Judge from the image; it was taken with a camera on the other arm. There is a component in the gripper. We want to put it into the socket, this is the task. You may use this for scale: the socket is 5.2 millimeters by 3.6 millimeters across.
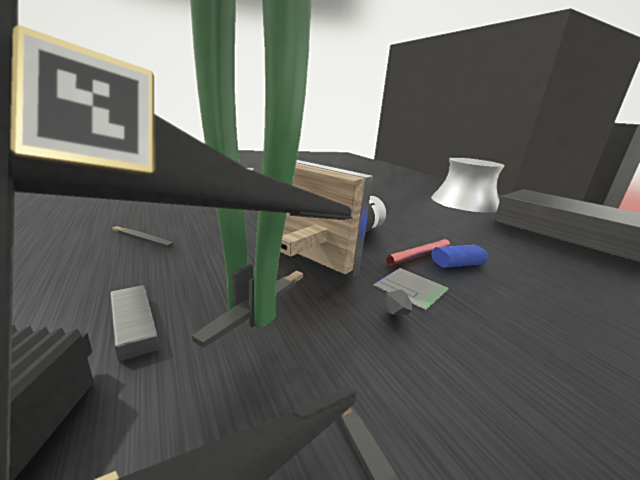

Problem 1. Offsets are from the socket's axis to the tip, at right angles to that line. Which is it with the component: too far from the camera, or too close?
Too close to the camera, 22.0 mm.
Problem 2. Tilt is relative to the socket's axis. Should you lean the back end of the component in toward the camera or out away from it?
away
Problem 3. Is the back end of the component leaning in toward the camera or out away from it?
toward
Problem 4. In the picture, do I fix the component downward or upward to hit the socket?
Fix it upward in the picture.
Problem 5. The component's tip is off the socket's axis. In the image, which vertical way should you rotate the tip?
Down
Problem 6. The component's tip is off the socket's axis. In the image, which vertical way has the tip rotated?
Up
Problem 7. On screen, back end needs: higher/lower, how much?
Higher, 5°
